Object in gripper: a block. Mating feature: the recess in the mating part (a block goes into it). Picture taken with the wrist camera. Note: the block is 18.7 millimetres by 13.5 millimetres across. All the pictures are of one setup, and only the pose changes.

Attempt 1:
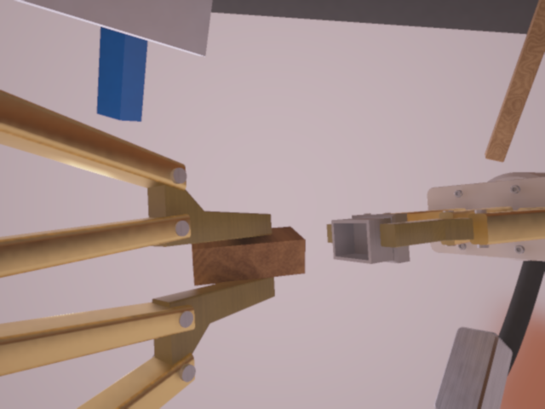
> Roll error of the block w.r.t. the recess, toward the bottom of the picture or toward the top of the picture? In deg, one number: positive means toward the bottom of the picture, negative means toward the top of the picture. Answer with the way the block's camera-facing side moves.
13

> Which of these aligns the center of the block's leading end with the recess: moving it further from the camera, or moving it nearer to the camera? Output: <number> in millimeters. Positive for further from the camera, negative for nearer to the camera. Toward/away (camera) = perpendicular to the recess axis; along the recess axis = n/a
3.0

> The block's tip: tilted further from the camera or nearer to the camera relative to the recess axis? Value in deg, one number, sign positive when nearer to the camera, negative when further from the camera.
18

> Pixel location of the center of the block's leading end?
(297, 248)

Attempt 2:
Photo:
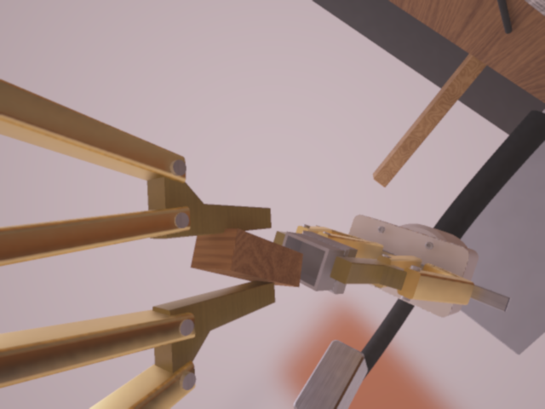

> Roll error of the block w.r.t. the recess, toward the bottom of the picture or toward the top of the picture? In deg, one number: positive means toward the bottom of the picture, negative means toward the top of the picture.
-19

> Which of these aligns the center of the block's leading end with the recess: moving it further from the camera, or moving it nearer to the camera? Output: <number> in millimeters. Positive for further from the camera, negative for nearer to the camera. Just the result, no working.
-1.3

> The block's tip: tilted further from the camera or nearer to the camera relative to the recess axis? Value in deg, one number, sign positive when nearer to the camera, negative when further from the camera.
-3

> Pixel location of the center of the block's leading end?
(282, 269)

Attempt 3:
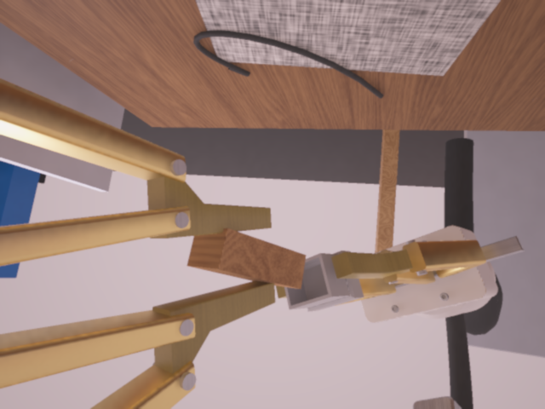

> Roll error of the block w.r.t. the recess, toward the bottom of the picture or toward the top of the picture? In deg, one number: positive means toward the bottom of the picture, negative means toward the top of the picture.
20

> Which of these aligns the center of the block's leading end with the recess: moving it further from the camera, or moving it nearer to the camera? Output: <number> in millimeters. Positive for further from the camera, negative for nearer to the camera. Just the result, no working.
0.8

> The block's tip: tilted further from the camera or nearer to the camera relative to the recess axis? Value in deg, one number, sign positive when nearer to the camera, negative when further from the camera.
1

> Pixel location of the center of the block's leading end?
(286, 270)

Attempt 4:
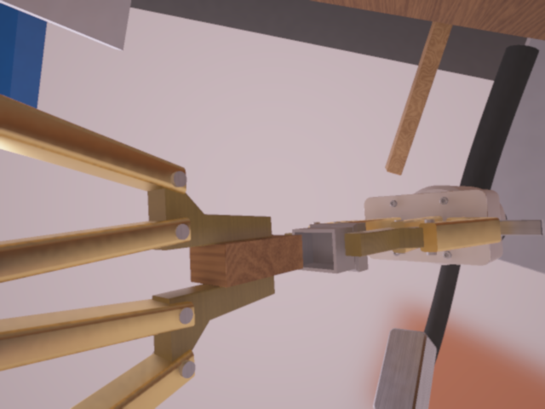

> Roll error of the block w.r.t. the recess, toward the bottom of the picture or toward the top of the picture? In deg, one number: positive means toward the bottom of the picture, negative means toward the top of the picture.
0

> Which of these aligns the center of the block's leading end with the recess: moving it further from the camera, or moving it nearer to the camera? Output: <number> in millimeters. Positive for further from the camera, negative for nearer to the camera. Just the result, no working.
-2.4

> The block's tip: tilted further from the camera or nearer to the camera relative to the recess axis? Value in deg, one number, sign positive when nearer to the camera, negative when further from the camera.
-4

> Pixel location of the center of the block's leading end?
(284, 250)

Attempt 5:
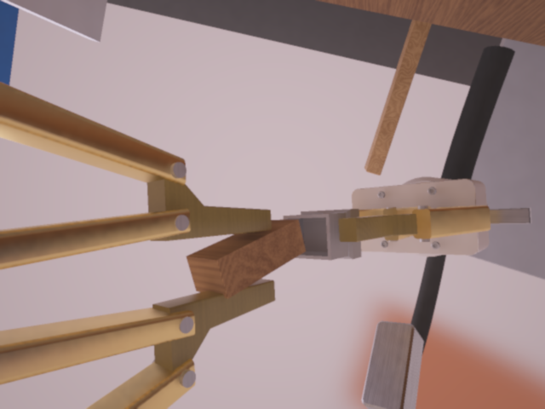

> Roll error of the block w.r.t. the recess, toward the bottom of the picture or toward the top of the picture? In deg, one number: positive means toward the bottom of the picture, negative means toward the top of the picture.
0

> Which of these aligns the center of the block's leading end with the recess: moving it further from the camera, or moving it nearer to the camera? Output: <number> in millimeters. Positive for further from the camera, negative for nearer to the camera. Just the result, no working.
-3.8

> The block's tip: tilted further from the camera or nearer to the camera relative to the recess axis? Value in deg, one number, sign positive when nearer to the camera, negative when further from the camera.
6

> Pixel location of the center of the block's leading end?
(285, 234)

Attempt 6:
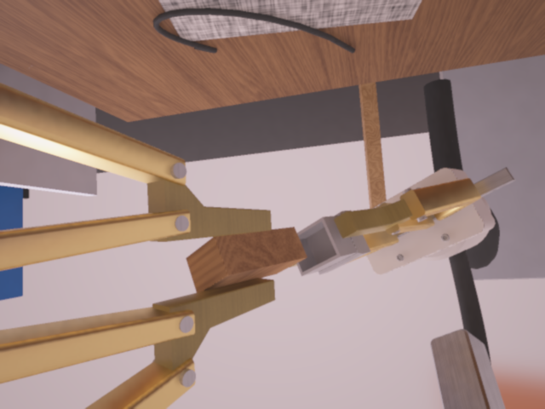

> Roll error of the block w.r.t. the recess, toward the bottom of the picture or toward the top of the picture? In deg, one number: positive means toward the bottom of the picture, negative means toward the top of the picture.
0

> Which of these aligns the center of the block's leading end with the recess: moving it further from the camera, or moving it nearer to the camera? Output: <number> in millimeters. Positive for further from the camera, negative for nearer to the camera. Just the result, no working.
-1.0

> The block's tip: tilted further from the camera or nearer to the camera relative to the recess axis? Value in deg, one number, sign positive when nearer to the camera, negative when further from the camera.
0

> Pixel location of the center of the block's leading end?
(285, 250)

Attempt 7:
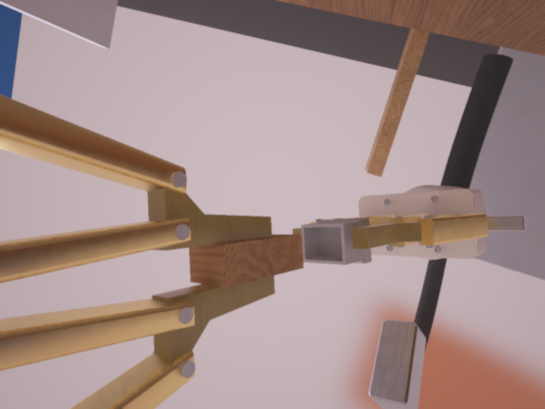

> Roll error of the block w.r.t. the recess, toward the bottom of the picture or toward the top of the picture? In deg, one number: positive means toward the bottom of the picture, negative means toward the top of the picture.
0

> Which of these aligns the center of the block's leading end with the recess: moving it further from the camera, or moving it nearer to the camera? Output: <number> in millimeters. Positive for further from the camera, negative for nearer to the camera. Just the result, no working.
0.0

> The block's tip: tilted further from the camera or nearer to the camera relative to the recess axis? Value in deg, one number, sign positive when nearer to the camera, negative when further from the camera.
0

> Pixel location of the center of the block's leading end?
(284, 250)

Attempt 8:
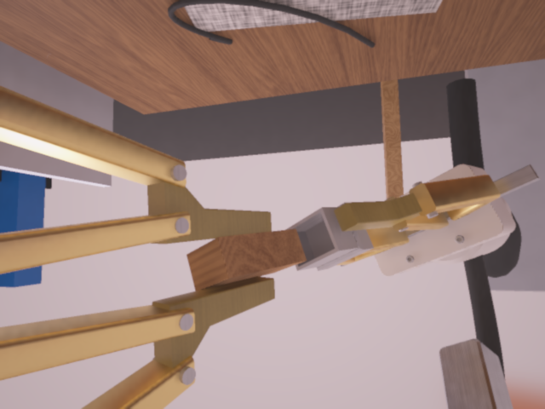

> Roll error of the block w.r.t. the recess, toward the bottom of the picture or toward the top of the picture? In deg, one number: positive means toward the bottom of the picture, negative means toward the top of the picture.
4

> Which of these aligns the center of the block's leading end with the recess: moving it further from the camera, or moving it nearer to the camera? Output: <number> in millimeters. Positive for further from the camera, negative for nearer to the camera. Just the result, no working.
-8.1

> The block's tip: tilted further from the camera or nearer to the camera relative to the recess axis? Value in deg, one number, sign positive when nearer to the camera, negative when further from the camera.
-4

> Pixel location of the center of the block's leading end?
(284, 251)
